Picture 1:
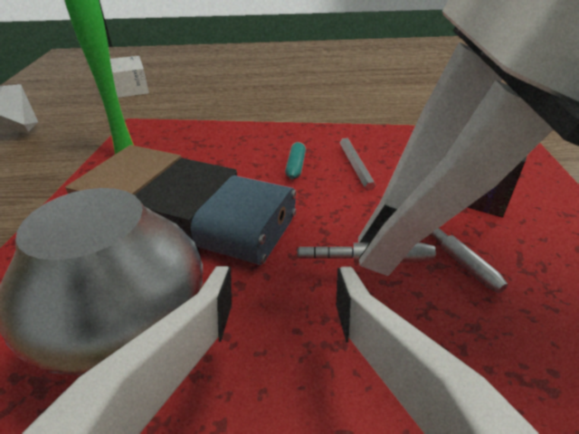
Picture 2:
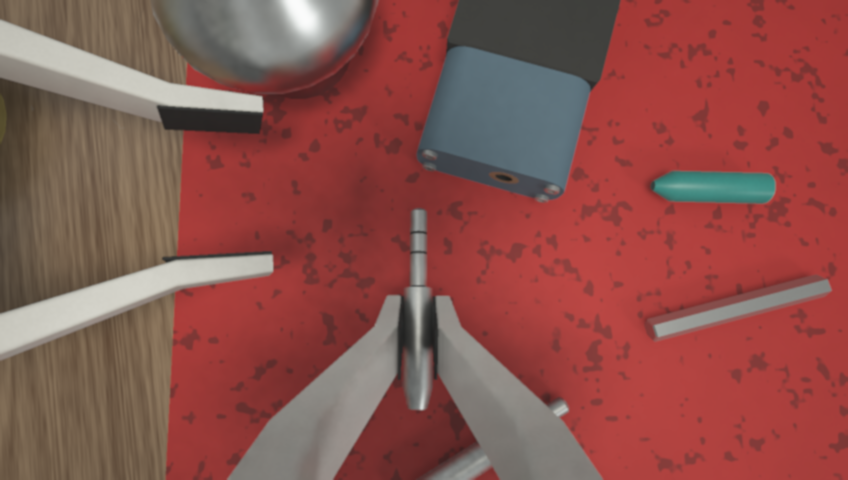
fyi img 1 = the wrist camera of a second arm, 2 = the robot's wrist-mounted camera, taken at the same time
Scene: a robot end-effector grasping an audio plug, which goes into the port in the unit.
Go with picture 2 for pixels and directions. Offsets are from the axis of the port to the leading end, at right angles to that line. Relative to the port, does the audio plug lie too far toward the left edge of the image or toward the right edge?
It lies too far toward the left edge.
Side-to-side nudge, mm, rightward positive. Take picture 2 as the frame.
27.8 mm
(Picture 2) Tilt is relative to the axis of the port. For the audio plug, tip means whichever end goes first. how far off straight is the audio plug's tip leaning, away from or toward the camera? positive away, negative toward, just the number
+5.2°
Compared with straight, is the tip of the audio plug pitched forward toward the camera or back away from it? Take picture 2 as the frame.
The tip is pitched back away from the camera.
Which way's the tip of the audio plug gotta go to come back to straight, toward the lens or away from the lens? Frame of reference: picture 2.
Toward
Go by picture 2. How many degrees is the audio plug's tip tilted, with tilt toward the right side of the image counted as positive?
-16.1°
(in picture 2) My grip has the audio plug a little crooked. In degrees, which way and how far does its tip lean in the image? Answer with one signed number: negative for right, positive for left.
16.1°
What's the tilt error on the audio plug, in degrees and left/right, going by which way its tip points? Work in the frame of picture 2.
16.1° left
